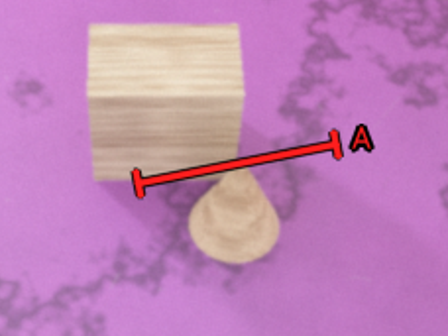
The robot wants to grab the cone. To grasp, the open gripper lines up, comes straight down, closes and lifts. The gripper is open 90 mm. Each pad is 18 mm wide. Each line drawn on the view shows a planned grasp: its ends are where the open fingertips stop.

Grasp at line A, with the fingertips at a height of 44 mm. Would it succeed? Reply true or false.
true
